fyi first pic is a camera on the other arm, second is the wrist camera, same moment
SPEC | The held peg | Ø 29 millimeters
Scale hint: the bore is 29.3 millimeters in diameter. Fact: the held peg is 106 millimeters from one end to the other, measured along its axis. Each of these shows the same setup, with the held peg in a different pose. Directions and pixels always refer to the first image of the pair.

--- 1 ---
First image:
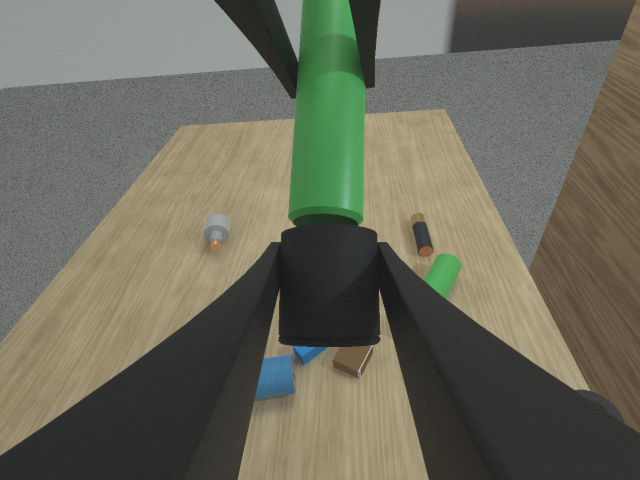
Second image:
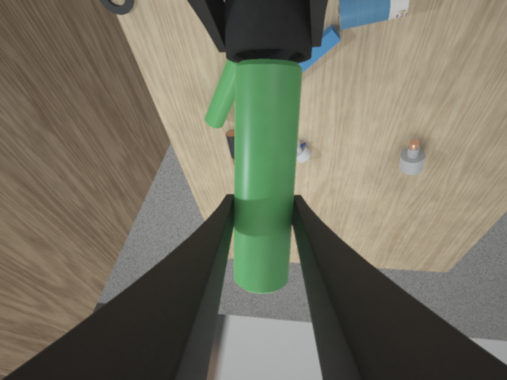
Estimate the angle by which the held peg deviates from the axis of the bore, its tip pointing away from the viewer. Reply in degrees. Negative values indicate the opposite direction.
-3.0
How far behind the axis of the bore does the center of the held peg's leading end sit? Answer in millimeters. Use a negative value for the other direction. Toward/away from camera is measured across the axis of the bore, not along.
-5

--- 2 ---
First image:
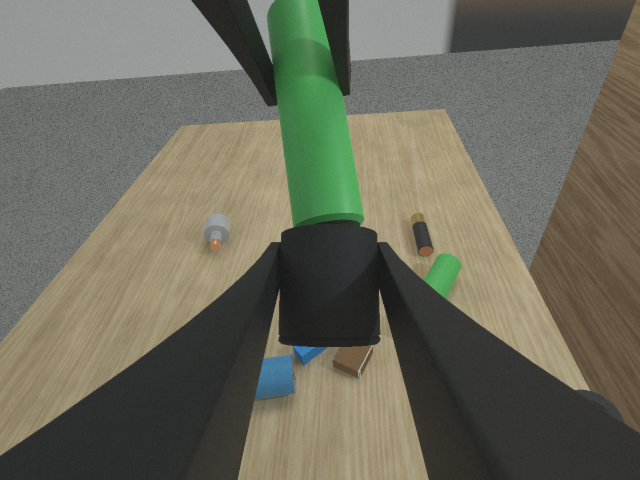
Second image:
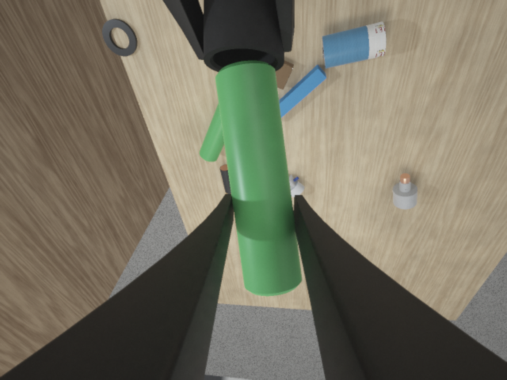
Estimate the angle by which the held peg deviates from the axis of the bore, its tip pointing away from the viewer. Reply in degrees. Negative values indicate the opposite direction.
-1.9
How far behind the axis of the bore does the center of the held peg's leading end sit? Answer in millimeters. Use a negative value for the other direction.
+2

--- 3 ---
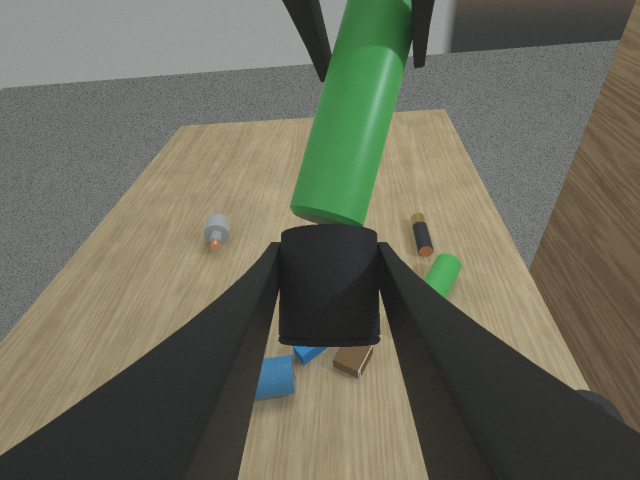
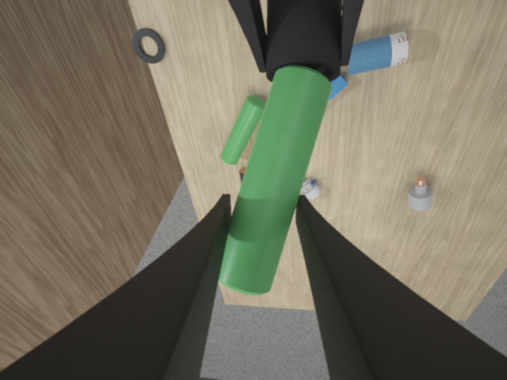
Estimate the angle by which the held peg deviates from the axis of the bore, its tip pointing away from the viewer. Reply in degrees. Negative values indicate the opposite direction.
+6.9
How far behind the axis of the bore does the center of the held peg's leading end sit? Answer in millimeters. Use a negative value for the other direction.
-7

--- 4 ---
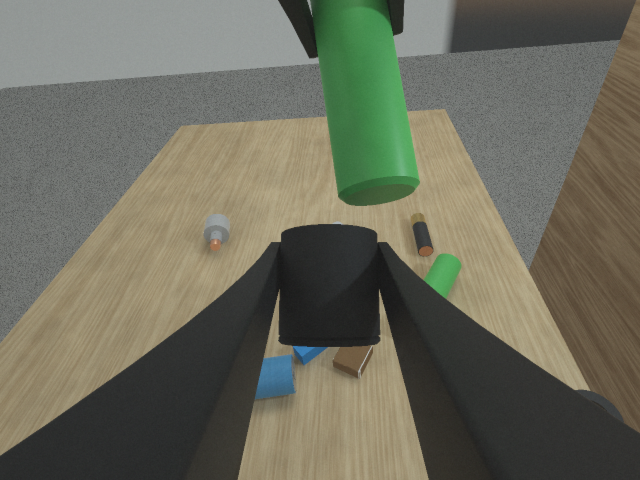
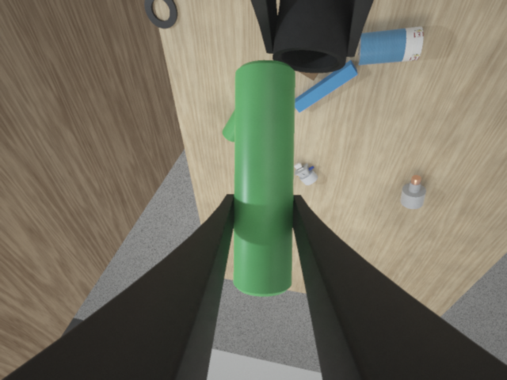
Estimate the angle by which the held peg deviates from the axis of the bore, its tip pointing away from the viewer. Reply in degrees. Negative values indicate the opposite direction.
+2.8
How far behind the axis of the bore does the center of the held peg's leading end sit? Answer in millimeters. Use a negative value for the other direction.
-16

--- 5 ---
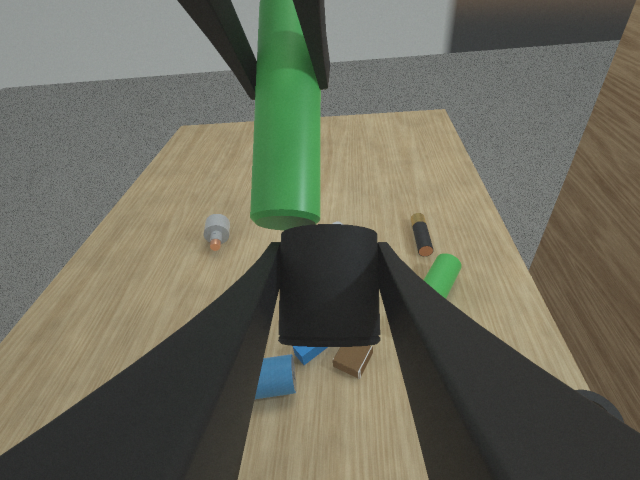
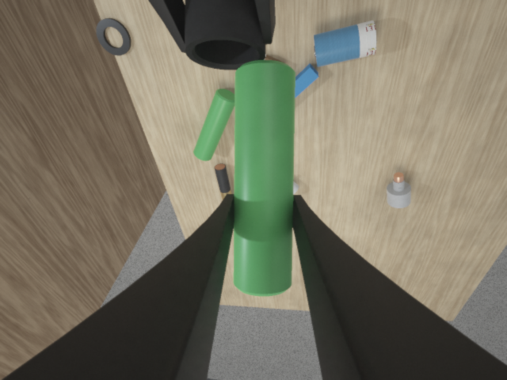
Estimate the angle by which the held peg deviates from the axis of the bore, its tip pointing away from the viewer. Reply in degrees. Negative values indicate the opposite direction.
0.0
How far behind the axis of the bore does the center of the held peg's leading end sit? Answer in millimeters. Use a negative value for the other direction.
+7

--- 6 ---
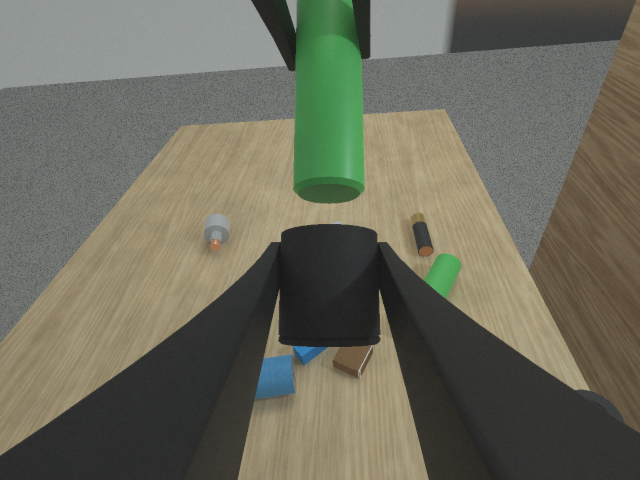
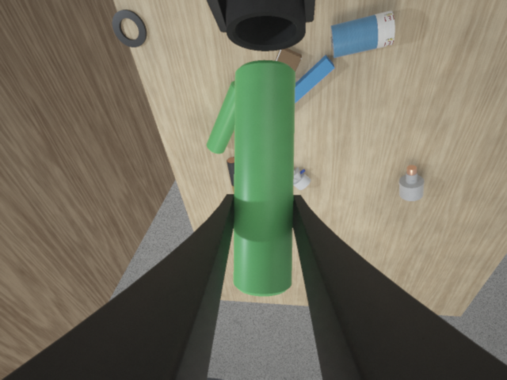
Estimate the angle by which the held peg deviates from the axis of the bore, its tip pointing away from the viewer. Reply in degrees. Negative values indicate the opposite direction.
0.0
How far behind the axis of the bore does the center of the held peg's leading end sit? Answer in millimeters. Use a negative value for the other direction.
0
